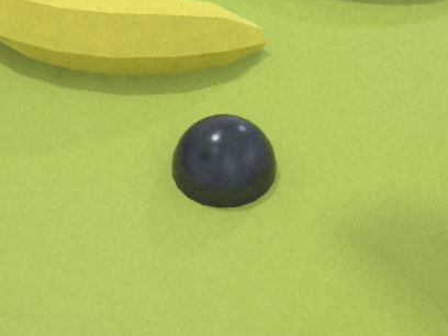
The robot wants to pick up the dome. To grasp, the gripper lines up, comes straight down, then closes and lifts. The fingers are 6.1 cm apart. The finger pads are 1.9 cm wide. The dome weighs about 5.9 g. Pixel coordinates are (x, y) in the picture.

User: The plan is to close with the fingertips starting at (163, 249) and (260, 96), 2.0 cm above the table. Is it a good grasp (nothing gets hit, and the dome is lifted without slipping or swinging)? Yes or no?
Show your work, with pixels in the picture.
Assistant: Way in: clear.
Between the pads: nothing. They close 0.3 cm short of it.
Answer: No
